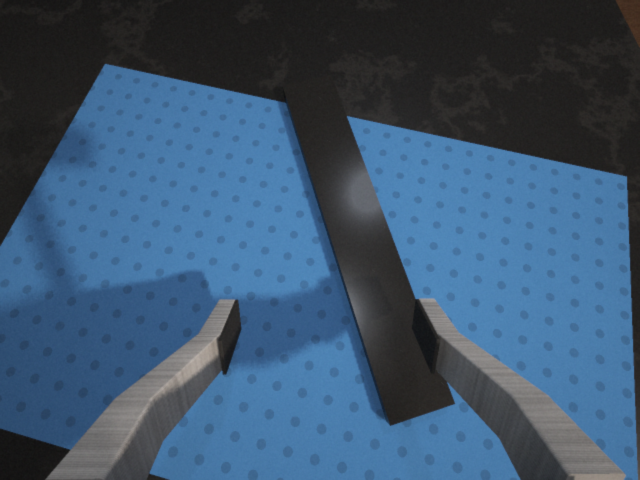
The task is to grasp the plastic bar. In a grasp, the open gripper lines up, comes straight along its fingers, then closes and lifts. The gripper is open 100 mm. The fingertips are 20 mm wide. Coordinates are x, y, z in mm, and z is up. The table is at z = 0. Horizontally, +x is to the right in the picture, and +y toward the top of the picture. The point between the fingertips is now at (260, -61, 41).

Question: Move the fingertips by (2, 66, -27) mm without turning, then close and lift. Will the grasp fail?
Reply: No

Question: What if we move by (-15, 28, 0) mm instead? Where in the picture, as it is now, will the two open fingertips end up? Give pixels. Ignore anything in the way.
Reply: (218, 267) and (384, 266)

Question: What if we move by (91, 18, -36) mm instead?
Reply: (383, 292) and (526, 292)
